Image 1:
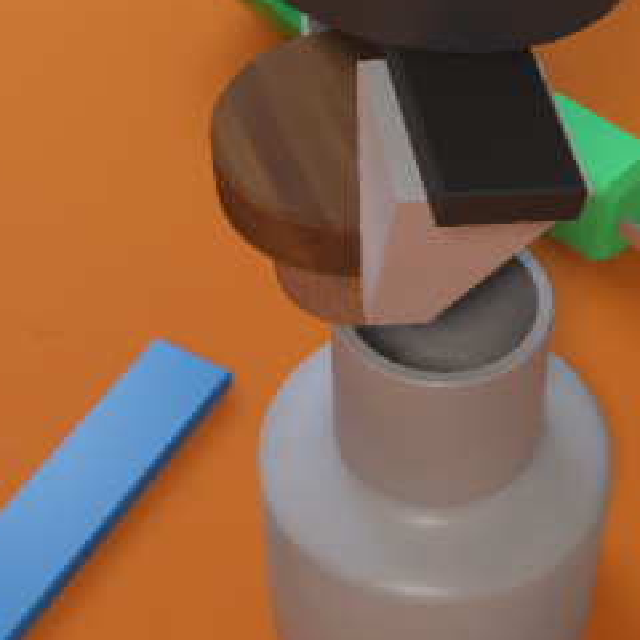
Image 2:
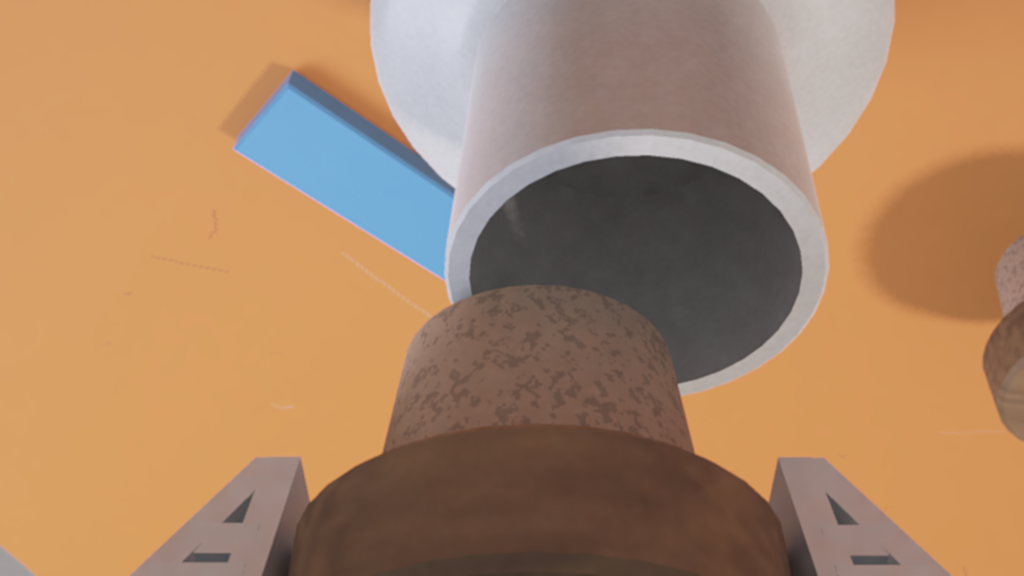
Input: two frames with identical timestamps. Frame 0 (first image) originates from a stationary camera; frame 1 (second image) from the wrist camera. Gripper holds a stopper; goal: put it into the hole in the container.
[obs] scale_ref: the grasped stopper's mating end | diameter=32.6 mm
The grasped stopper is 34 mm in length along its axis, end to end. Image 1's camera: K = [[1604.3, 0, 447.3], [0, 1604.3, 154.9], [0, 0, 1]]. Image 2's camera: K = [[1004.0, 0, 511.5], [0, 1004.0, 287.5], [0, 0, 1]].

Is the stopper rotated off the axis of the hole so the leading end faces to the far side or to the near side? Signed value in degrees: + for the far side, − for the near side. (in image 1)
3
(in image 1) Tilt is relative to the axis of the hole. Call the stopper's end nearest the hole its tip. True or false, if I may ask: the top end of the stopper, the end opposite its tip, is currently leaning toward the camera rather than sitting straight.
True
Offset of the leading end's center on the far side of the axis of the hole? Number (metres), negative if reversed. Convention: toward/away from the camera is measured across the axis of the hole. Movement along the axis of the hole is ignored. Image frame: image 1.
0.0067
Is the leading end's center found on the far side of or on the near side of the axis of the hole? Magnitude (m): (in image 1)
far side, 0.0067 m
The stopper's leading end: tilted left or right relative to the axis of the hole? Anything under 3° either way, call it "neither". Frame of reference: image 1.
neither
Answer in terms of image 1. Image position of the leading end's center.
(359, 259)
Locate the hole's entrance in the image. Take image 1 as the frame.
(441, 297)
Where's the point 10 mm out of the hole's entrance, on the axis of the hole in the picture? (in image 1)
(443, 256)
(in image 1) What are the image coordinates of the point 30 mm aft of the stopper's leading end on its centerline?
(354, 137)
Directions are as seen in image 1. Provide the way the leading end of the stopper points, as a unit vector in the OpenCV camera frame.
[-0.01, 0.70, 0.72]
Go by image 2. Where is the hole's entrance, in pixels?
(633, 285)
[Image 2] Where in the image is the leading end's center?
(537, 375)
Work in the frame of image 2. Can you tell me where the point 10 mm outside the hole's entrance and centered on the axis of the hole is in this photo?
(635, 360)
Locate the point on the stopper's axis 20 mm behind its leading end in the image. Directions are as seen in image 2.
(538, 540)
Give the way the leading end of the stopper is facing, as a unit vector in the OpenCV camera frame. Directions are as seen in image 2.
[0.01, -0.74, 0.68]
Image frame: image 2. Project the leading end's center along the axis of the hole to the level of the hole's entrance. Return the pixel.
(538, 361)
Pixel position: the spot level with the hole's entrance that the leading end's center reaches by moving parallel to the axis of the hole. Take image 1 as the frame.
(359, 267)
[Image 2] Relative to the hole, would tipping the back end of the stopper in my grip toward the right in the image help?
No
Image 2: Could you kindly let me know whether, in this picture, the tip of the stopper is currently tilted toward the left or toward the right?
The tip is tilted toward the left.
